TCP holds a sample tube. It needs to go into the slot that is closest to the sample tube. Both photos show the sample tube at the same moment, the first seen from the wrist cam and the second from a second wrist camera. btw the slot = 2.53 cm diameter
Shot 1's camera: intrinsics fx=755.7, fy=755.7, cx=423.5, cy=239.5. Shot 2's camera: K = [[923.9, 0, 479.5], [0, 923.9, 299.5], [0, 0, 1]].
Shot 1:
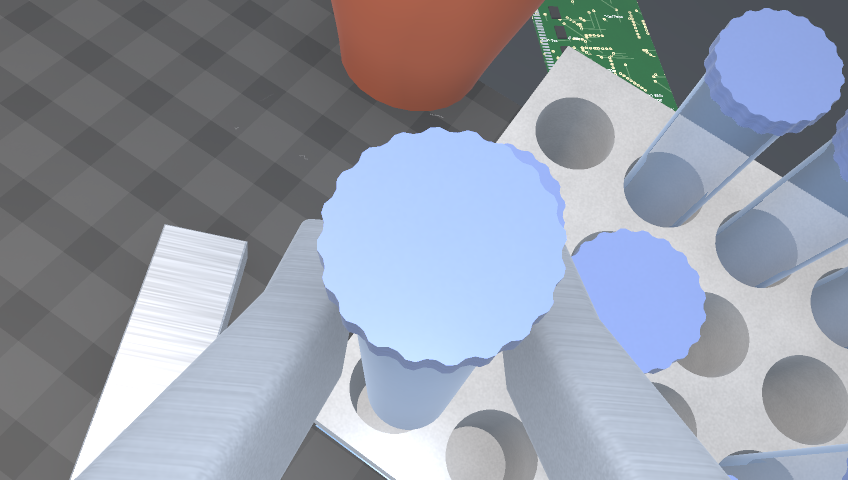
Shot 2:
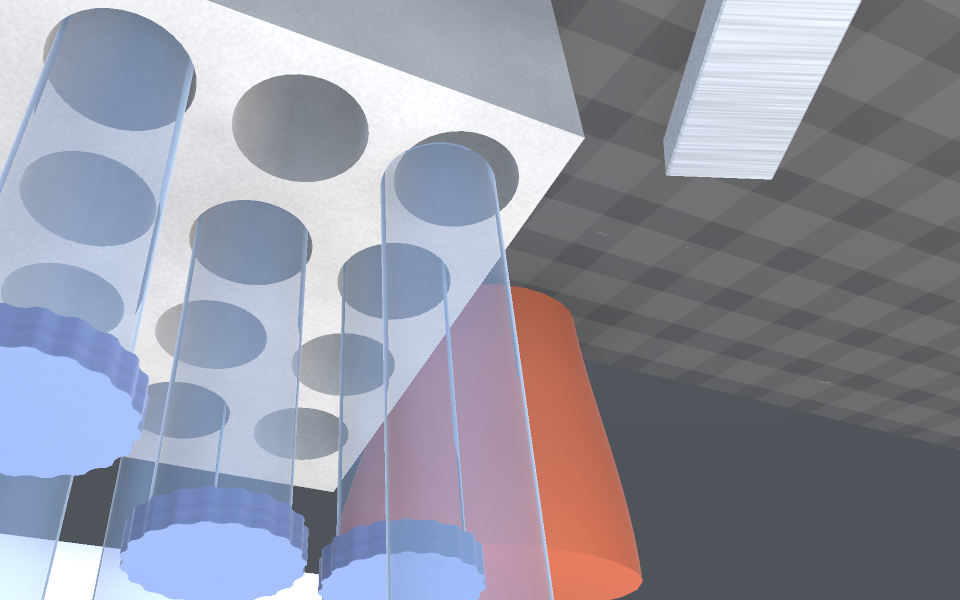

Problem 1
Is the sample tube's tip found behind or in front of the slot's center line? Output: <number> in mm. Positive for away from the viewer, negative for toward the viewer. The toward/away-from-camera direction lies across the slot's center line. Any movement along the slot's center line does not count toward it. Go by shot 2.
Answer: 0.3
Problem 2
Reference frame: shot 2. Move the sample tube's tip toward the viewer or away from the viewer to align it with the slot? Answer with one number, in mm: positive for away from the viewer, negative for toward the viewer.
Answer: -0.3
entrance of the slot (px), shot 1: [395, 387]
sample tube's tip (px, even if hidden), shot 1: [408, 387]
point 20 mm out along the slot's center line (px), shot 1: [396, 376]
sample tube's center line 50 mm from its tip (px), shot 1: [415, 357]
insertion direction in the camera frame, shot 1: [-0.05, 0.32, 0.95]
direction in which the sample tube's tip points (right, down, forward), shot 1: [-0.05, 0.32, 0.95]
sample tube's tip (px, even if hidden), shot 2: [438, 184]
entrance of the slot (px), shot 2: [456, 181]
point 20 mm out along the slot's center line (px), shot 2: [463, 252]
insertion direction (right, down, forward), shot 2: [-0.08, -0.75, 0.66]
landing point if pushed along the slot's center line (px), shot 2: [438, 184]
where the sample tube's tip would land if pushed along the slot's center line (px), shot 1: [408, 387]
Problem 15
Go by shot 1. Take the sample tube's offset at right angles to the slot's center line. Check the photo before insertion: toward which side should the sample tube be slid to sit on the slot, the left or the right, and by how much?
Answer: The left, 3.8 mm
